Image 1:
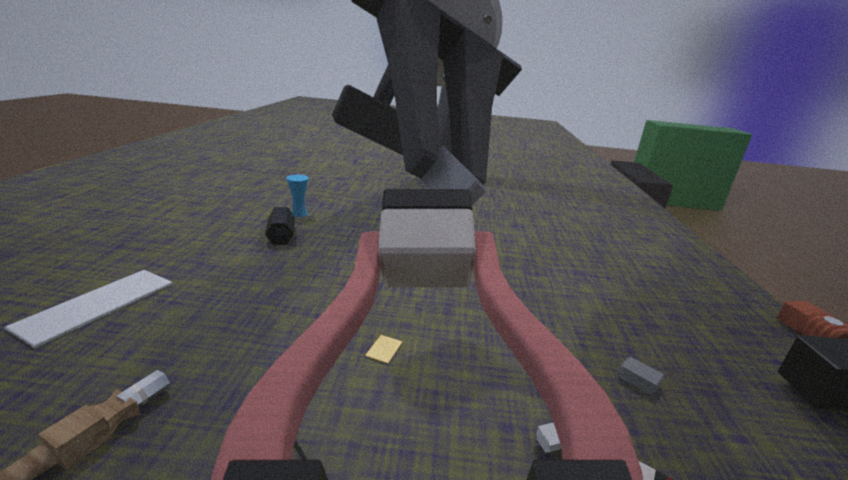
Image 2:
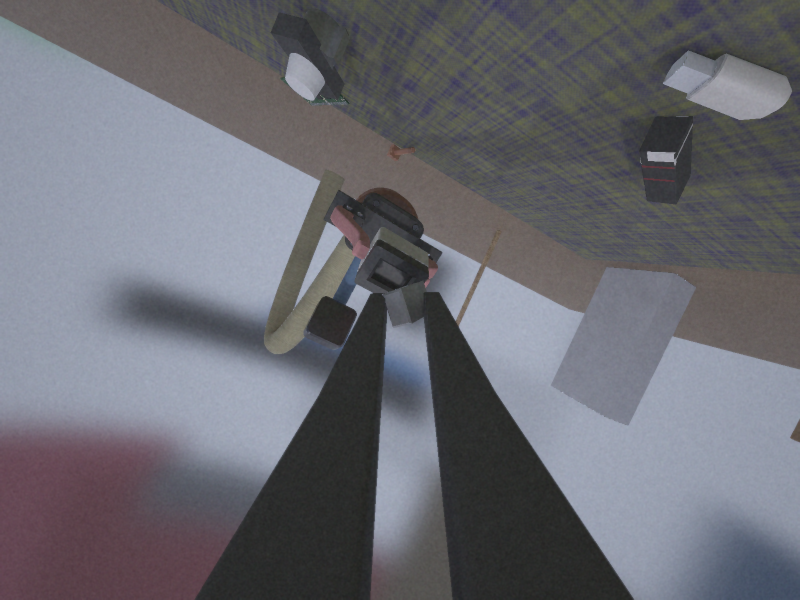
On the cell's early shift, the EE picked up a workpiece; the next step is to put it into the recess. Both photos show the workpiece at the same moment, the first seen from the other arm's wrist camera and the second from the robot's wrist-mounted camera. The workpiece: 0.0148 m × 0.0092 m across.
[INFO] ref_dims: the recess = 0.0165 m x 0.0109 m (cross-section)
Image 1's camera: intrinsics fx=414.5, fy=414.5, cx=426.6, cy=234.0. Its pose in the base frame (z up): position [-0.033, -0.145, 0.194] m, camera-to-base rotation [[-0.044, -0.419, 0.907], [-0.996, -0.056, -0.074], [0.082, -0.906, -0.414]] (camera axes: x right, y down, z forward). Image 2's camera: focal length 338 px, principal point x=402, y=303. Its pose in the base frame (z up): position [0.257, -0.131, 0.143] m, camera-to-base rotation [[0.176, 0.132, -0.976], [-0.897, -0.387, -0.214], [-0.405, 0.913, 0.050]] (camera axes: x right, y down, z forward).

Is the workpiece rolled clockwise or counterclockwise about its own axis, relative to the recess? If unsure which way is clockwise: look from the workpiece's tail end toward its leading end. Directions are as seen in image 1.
Clockwise
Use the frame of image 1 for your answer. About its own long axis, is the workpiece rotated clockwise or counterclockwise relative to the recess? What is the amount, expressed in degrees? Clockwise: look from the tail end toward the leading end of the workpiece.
33° clockwise
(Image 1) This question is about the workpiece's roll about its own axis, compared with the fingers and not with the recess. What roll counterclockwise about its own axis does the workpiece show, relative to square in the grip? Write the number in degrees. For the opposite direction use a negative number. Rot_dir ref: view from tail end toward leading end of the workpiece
18
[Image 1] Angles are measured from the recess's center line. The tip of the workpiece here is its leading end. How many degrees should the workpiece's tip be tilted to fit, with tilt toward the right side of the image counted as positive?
-32°
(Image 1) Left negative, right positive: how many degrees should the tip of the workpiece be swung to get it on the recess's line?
-32°
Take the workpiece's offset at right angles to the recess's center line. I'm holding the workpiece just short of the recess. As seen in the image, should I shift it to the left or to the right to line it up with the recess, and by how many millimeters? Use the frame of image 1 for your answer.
To the left, 14.7 mm
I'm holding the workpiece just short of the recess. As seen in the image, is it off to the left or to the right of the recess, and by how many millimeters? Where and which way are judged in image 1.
To the right, 14.7 mm
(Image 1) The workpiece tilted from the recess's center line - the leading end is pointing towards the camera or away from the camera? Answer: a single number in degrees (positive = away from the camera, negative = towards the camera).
-2
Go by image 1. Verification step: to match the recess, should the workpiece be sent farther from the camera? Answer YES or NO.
NO
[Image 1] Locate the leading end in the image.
x=468, y=200
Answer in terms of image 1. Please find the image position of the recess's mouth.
x=427, y=211
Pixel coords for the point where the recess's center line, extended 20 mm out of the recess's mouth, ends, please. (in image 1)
x=427, y=169
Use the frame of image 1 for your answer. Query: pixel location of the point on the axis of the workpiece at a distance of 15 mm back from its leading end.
x=445, y=176
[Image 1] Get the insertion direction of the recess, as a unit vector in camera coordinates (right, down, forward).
[0.00, 0.81, -0.59]
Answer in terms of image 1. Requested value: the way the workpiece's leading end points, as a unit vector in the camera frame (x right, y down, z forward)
[0.52, 0.65, -0.55]
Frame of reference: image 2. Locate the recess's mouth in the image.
x=391, y=279
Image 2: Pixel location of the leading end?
x=420, y=298
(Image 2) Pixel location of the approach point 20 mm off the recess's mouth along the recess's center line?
x=387, y=302
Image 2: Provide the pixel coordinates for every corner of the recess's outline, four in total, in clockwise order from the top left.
x=381, y=261, x=412, y=278, x=400, y=295, x=370, y=279
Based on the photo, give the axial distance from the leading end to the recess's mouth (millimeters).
6.7
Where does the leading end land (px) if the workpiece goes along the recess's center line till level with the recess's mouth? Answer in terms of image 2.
x=420, y=290
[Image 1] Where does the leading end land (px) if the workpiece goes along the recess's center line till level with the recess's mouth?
x=469, y=215
